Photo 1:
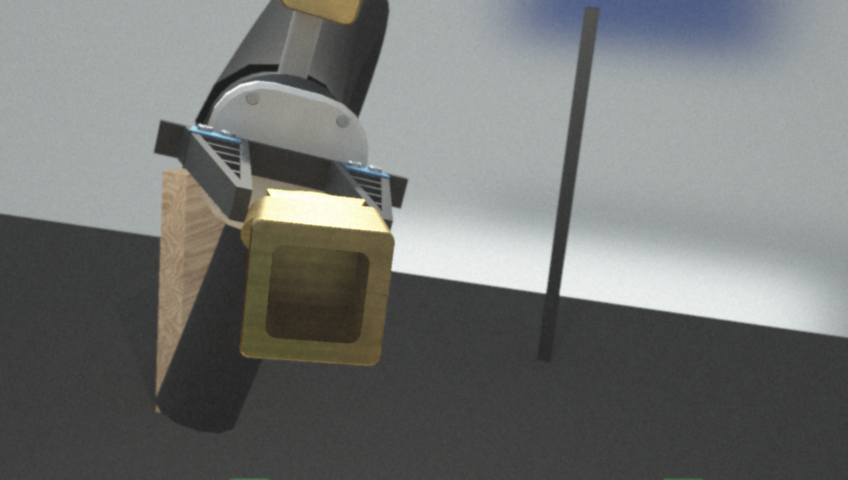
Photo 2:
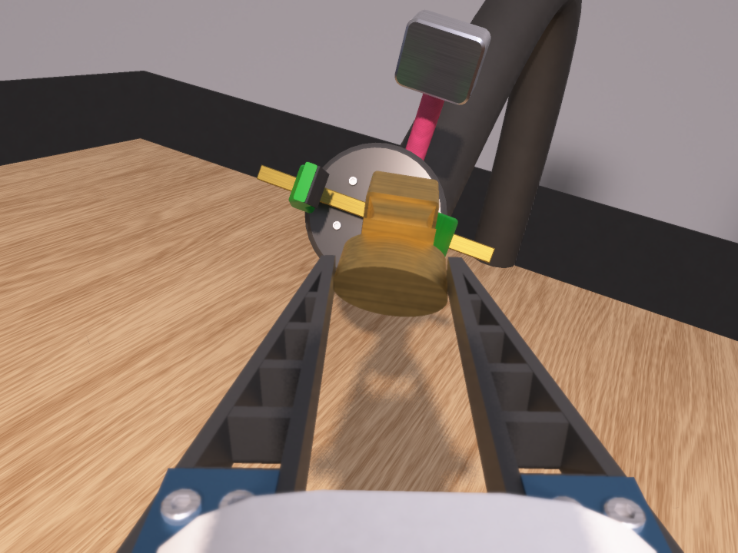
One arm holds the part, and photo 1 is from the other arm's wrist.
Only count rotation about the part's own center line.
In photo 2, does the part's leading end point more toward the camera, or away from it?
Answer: away
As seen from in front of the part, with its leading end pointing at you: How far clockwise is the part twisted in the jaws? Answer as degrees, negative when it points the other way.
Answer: -7
